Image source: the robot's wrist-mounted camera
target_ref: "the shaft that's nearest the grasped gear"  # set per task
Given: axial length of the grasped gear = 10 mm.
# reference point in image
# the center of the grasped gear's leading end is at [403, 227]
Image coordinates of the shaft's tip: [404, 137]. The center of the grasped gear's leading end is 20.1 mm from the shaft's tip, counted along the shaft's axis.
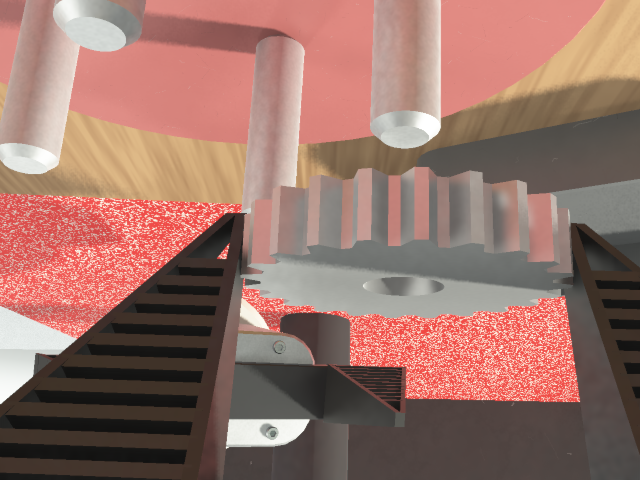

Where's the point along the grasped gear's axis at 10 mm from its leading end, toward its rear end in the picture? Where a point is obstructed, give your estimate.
[403, 286]

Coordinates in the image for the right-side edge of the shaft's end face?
[429, 137]

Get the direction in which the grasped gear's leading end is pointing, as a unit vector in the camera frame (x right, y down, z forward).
[0.04, -0.96, 0.29]

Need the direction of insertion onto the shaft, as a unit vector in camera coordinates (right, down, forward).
[0.05, -0.94, 0.33]

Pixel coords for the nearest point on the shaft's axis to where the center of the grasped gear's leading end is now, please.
[403, 241]

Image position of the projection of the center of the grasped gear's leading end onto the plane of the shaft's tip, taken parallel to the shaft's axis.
[405, 119]

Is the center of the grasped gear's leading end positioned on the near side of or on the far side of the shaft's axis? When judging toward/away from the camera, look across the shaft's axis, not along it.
near side

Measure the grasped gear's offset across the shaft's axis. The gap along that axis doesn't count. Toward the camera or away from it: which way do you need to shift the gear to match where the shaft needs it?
Away

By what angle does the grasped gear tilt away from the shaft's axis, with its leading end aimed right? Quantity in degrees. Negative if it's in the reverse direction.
-1

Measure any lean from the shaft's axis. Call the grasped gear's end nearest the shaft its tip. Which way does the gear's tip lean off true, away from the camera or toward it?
Toward

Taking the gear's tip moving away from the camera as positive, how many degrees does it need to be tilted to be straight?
3°
